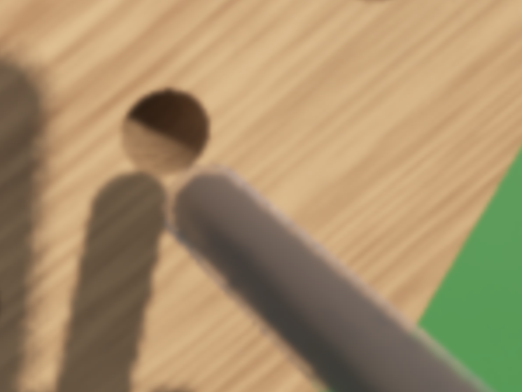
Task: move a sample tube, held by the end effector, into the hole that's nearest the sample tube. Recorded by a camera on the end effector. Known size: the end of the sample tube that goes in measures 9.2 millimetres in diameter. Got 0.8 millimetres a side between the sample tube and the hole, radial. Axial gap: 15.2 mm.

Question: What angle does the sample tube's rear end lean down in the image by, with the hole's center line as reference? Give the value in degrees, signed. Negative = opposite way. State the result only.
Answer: +1
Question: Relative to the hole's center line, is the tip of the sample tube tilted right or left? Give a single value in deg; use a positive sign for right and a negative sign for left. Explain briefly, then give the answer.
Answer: Tip at (200,201)
30 mm back along its center line: (361,353)
If it were straight, that would be at (295,357)
The difference has a component of 68.7 px right
At about 12.01 px/mm, that's 68.7 / 12.01 = 5.7 mm
Its rear end leans asin(5.7 / 30) = 11° that way, so its tip points left
Final answer: -11
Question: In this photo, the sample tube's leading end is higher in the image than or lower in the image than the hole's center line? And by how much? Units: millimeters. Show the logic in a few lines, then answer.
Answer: Tip at (200,201), hole at (165,132)
Gap along the axis ≈ 15.2 mm
Pushed straight in, it lands at (166,147)
Its miss has a component of 15.0 px down in the image
Scale that way ≈ 8.23 px/mm
Offset = 15.0 / 8.23 = 1.8 mm
Final answer: Lower, 1.8 mm
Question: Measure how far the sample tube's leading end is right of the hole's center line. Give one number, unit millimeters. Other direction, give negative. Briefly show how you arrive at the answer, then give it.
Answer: Tip at (200,201), hole at (165,132)
Gap along the axis ≈ 15.2 mm
Pushed straight in, it lands at (166,147)
Its miss has a component of 1.2 px right
Scale that way ≈ 8.49 px/mm
Offset = 1.2 / 8.49 = 0.1 mm
Final answer: +0.1
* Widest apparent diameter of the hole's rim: 93 px
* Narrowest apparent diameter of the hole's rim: 85 px
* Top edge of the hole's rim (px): (166,88)
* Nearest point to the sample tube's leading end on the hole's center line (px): (199,185)
